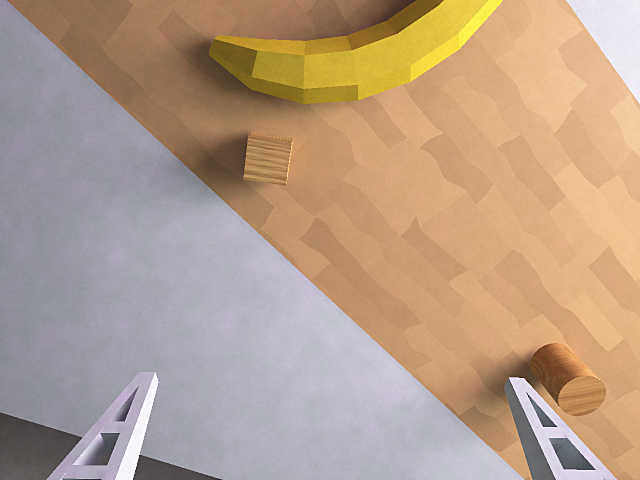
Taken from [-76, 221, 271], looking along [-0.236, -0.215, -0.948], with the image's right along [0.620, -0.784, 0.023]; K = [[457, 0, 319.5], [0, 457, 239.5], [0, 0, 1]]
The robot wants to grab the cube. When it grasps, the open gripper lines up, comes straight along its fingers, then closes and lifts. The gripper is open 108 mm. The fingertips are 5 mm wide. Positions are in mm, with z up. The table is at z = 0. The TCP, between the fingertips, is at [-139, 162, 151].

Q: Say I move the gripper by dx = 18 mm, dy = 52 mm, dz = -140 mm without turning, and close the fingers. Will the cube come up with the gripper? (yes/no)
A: yes

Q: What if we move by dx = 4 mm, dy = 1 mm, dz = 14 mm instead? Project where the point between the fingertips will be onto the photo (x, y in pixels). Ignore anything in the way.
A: [342, 399]

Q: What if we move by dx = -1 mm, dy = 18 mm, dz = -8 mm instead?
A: [286, 337]

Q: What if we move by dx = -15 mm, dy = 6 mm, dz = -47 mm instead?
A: [293, 326]

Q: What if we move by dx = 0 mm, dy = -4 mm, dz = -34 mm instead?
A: [337, 330]

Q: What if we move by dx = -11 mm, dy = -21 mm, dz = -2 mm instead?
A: [362, 431]

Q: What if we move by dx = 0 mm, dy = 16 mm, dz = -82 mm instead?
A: [297, 255]

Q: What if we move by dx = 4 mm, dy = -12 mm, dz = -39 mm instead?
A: [359, 326]

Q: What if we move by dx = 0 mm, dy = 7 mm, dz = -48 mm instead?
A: [313, 297]
